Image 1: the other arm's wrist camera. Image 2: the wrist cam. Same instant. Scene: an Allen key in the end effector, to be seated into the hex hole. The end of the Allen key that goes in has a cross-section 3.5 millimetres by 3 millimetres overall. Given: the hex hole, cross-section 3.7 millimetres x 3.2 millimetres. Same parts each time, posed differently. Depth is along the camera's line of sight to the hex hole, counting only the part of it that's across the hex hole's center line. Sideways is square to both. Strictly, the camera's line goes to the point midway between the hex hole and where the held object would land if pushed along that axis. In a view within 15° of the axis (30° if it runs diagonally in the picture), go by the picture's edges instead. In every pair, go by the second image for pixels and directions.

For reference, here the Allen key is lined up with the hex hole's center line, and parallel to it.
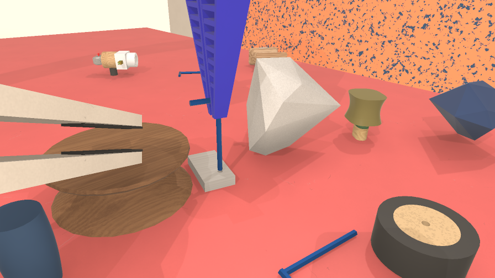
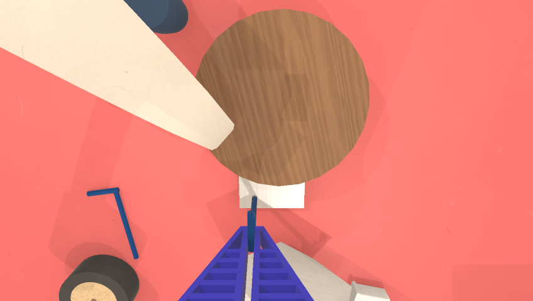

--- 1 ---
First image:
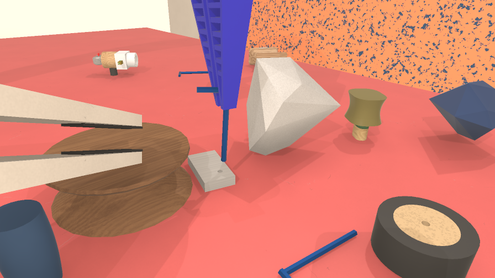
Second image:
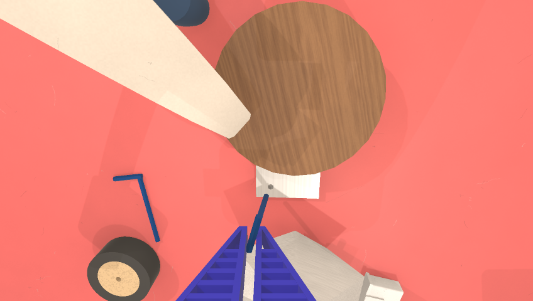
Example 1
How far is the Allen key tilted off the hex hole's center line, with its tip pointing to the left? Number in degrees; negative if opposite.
-5

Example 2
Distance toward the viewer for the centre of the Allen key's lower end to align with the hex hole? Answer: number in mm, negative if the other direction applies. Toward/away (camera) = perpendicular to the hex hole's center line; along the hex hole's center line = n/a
+2.1

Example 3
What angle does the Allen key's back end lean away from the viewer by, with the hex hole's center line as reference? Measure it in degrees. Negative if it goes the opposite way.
+2

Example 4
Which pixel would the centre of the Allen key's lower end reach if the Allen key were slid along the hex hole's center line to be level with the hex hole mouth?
(267, 189)

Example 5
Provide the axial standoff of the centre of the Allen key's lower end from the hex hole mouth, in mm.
8.6

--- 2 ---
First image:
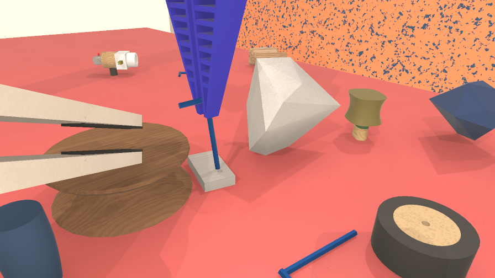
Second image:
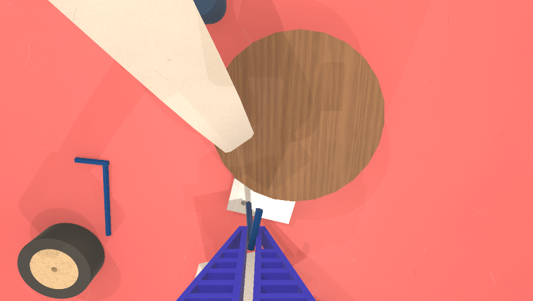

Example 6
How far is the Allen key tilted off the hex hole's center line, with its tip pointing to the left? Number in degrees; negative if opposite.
+4

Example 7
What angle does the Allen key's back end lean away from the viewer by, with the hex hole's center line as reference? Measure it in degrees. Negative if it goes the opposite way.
-5

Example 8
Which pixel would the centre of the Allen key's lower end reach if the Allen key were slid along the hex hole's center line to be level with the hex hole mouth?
(248, 203)

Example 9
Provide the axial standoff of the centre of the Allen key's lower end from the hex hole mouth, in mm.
0.8

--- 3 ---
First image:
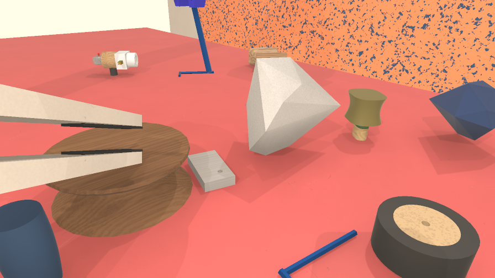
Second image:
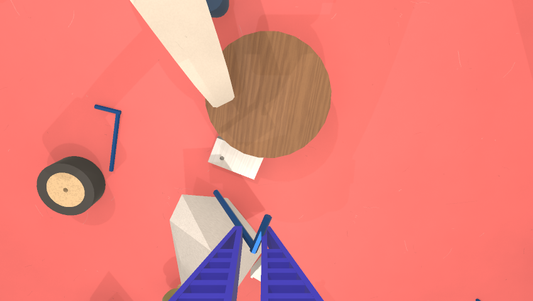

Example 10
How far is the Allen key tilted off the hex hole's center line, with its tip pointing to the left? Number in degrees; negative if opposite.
+30

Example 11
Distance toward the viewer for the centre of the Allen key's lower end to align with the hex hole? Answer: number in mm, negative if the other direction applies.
-3.3

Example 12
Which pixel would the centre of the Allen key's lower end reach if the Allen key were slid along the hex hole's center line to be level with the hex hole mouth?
(228, 156)

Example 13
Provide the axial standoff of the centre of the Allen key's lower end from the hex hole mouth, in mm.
65.4

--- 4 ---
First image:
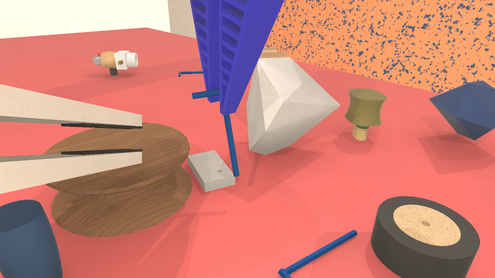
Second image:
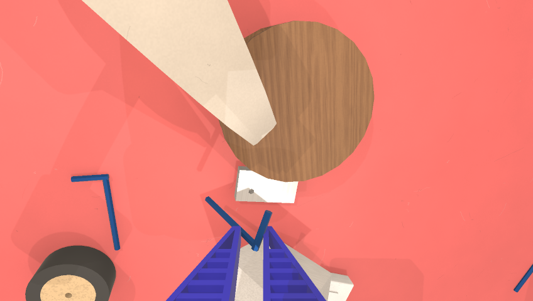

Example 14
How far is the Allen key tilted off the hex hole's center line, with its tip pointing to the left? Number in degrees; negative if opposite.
+22

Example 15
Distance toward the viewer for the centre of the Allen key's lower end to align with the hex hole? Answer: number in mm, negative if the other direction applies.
-9.0

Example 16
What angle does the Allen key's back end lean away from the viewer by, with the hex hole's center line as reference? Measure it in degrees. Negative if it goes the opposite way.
+8

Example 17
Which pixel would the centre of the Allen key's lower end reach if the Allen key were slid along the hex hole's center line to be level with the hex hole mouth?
(206, 189)

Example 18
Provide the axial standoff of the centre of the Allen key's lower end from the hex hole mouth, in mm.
12.4
